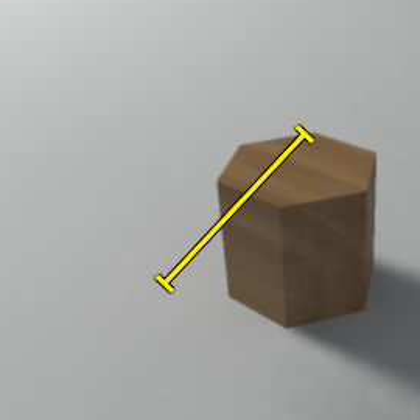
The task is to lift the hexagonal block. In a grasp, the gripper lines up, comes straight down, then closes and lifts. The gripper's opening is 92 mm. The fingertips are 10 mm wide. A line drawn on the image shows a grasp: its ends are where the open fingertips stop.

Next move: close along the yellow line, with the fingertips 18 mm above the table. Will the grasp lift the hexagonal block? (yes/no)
no
